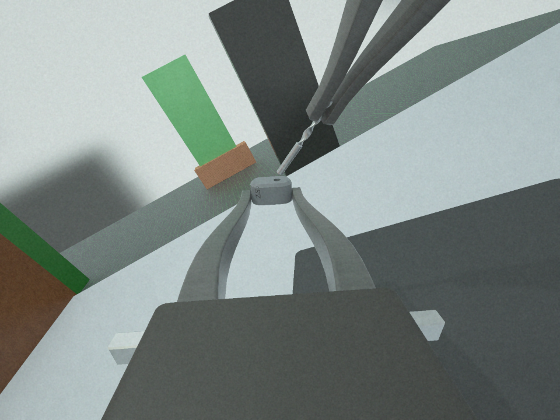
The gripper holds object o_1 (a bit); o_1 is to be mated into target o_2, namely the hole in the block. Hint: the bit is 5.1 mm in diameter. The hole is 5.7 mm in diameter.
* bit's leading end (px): (279, 173)
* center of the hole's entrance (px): (276, 179)
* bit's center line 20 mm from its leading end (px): (293, 152)
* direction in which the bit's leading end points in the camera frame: [-0.51, 0.65, 0.56]
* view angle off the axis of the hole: 71 degrees
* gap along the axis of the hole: 6.6 mm
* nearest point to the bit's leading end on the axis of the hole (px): (276, 171)
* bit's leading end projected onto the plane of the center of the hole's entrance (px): (279, 181)
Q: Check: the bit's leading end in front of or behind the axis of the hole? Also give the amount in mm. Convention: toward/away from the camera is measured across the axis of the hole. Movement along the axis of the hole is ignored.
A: Hard to tell from this view: probably between 10.0 mm in front and 0.0 mm. A closer look or another angle would help.
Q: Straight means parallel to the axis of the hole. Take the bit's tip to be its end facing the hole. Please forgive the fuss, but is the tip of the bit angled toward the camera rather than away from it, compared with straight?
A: No
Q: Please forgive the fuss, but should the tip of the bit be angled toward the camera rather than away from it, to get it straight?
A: Yes
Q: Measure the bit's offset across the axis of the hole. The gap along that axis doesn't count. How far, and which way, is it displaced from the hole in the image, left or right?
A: 2.1 mm right
